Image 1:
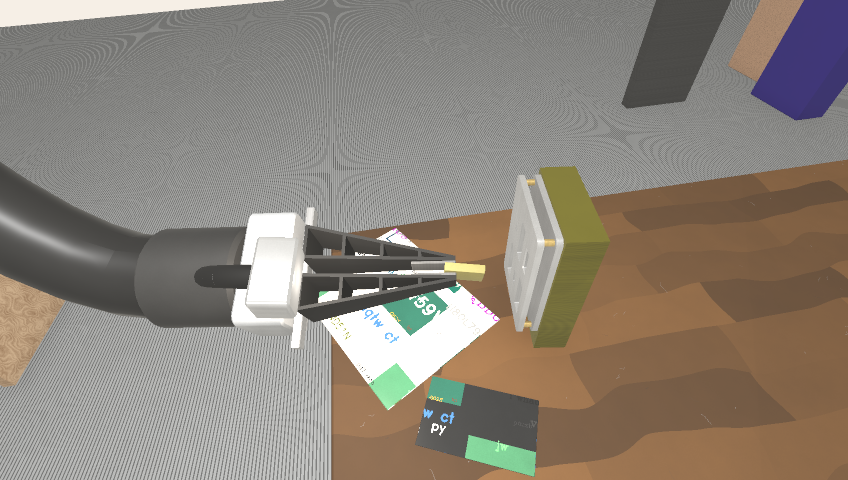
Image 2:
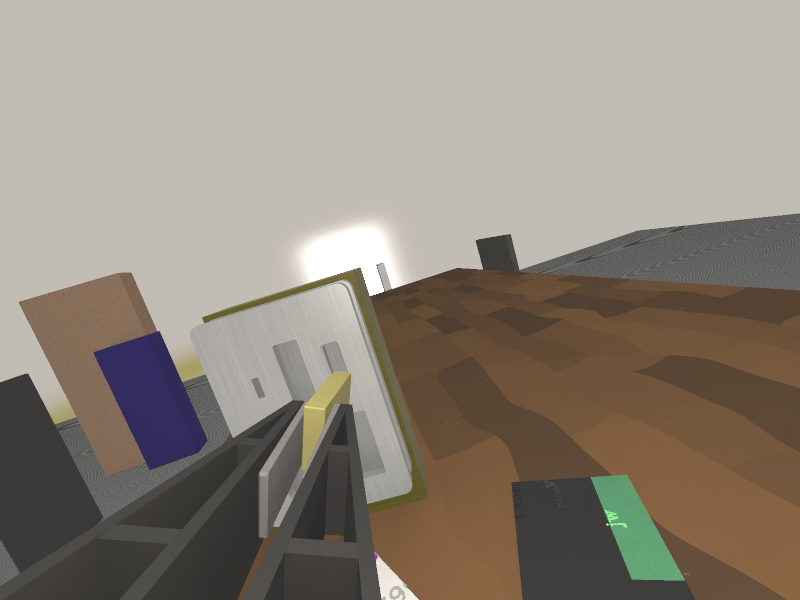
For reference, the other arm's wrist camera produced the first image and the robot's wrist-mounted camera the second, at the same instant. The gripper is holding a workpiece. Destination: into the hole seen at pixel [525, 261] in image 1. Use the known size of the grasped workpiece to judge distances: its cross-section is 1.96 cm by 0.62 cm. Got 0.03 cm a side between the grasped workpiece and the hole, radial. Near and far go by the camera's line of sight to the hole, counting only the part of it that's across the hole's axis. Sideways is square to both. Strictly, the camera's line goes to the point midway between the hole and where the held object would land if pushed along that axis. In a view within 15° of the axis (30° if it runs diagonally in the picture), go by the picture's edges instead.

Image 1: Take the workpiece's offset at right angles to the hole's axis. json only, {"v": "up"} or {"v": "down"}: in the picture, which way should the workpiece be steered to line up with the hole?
{"v": "up"}
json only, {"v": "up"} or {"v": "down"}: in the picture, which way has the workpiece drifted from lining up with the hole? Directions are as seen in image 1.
{"v": "down"}
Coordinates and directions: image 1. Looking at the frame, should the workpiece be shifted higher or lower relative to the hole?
Higher
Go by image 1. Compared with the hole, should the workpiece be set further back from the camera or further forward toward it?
Further back
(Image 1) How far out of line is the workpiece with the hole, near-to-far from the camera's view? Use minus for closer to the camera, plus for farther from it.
-3 mm
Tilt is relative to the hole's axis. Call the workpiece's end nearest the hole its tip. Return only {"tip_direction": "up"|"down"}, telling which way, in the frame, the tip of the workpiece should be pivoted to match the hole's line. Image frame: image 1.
{"tip_direction": "up"}
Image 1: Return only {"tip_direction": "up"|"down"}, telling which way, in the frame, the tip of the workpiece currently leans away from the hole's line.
{"tip_direction": "down"}
